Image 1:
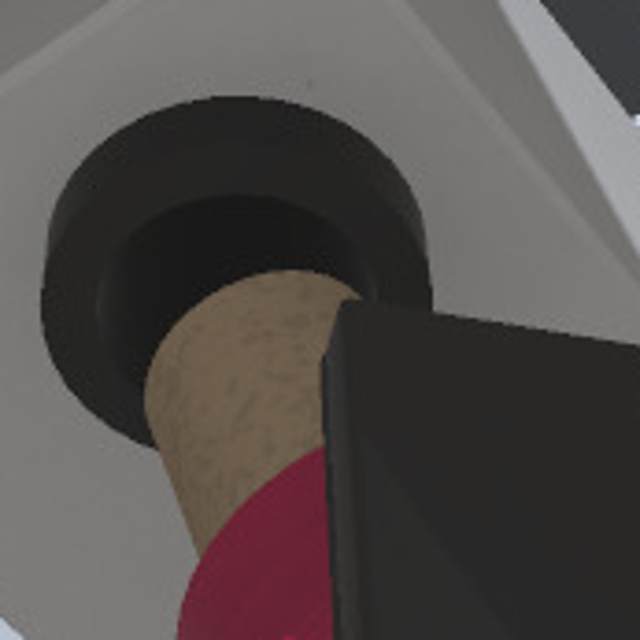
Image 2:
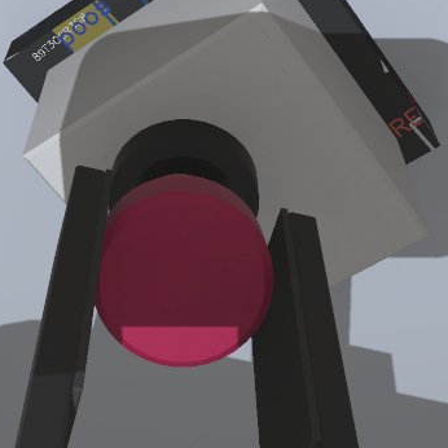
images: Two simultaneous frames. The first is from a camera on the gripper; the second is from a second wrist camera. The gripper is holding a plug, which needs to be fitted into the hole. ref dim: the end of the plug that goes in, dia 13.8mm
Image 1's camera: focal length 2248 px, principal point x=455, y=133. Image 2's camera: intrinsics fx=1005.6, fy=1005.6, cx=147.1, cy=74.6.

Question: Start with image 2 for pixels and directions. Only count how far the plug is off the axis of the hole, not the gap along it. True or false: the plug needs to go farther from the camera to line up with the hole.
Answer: True
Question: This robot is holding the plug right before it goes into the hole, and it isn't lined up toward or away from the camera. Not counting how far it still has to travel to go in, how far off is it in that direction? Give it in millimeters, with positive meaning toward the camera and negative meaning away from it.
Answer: +1.3 mm
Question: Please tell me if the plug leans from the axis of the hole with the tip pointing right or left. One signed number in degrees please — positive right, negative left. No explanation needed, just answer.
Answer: -1.2
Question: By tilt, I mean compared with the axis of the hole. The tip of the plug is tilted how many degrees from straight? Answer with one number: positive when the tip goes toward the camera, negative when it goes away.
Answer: -19.0°
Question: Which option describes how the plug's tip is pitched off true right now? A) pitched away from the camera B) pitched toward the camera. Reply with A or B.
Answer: A
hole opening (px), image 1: x=238, y=312
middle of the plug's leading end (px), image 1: x=263, y=374
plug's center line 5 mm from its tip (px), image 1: x=298, y=435
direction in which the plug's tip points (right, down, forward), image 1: [-0.40, -0.50, 0.76]
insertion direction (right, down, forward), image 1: [-0.08, -0.52, 0.85]
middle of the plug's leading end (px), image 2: x=179, y=220
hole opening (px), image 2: x=183, y=203
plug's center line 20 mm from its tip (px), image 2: x=181, y=270
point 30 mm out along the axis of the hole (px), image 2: x=180, y=358
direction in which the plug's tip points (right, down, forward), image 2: [0.02, -0.13, 0.99]
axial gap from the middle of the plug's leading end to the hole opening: 0.0060 m
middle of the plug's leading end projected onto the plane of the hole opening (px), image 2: x=179, y=195
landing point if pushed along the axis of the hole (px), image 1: x=262, y=303
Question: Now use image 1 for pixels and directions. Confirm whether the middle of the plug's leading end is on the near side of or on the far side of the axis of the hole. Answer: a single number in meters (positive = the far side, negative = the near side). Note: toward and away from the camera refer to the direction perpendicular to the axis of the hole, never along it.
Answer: -0.0005
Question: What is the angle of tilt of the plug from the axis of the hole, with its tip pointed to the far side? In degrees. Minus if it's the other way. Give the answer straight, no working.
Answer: -1.1
